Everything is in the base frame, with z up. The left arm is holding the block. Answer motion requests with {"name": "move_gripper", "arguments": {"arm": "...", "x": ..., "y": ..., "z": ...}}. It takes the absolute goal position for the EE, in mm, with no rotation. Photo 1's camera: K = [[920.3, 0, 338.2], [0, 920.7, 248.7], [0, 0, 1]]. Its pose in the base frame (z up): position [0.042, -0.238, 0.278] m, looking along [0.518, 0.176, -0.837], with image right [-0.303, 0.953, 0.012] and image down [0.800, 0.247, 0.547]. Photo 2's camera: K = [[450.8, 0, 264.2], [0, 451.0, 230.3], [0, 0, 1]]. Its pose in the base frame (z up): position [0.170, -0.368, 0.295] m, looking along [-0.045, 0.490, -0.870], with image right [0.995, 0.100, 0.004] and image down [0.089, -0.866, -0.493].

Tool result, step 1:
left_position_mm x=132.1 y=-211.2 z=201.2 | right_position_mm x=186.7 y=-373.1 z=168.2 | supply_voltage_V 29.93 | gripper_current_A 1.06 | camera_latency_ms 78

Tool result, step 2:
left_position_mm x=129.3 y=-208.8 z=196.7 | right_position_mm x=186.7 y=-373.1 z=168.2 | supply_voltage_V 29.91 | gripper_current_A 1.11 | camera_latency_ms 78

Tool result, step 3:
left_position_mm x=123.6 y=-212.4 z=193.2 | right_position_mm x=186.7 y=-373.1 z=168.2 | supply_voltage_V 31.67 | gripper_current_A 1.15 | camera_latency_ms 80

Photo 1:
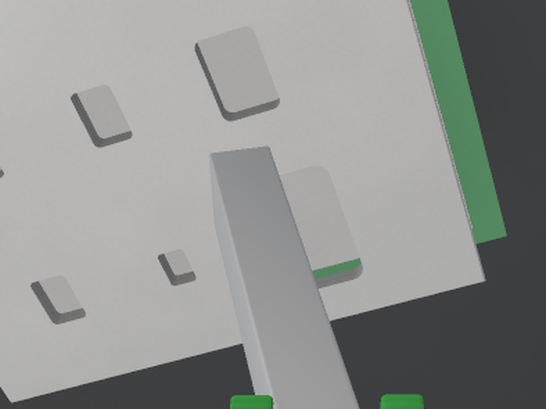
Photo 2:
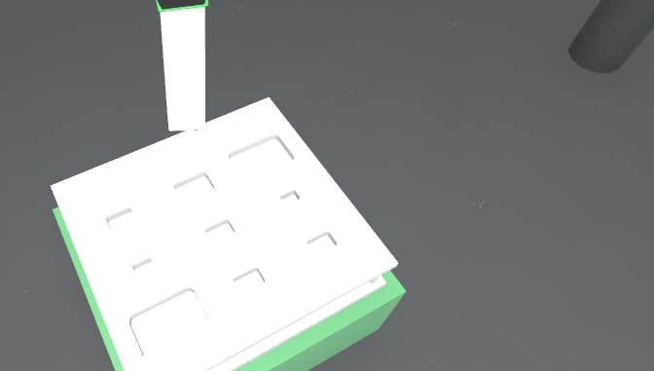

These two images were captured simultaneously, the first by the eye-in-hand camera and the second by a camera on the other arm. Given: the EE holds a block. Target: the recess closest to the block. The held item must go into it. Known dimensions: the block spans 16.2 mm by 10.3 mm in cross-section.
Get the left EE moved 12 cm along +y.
{"name": "move_gripper", "arguments": {"arm": "left", "x": 123.6, "y": -92.4, "z": 193.2}}
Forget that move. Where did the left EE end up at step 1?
x=132.1 y=-211.2 z=201.2
